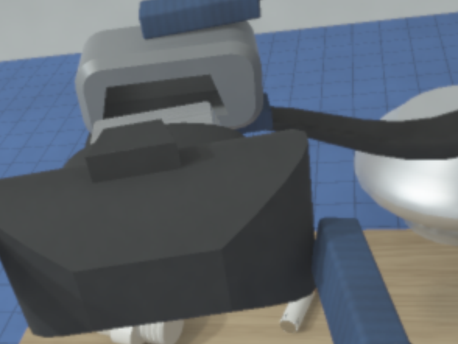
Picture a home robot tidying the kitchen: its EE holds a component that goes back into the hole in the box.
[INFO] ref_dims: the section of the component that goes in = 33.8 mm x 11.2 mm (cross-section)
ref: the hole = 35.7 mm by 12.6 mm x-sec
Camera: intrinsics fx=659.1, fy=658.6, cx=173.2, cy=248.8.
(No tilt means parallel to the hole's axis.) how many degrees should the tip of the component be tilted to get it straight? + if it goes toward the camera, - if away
+4°
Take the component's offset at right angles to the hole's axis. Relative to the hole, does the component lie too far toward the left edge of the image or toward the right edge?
It lies too far toward the left edge.
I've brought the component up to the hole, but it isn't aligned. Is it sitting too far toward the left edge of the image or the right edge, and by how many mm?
The left edge, 1.0 mm
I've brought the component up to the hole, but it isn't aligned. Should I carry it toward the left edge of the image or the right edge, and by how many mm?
The right edge, 1.0 mm
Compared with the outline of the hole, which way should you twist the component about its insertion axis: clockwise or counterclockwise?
Twist it clockwise.
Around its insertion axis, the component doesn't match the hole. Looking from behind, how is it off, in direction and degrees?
Counter-clockwise by 3°
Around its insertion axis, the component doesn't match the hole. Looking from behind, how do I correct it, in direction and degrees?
Clockwise by 3°
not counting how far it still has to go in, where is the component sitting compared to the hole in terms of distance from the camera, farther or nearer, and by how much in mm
nearer, 5.9 mm
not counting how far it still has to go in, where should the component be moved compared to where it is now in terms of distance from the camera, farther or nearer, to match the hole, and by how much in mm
farther, 5.9 mm
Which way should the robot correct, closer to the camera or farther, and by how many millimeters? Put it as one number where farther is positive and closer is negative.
+5.9 mm
